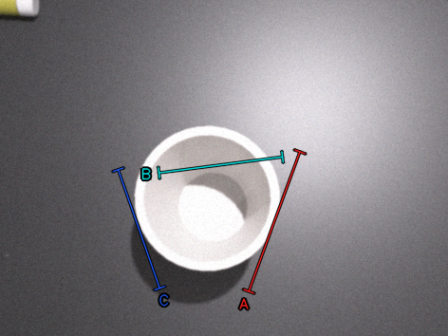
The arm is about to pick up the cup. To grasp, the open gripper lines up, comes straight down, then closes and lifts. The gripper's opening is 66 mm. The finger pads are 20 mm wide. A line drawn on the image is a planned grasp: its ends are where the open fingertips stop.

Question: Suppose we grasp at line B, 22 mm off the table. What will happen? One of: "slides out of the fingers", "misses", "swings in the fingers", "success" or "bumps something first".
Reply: bumps something first
